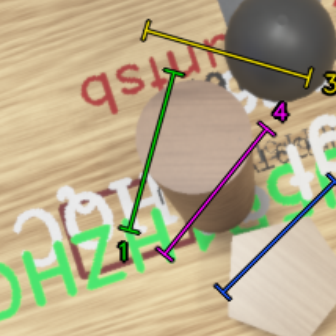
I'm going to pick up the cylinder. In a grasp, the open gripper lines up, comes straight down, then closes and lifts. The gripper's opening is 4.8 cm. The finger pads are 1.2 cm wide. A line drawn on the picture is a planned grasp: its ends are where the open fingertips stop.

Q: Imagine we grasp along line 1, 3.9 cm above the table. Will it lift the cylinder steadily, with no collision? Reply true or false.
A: false
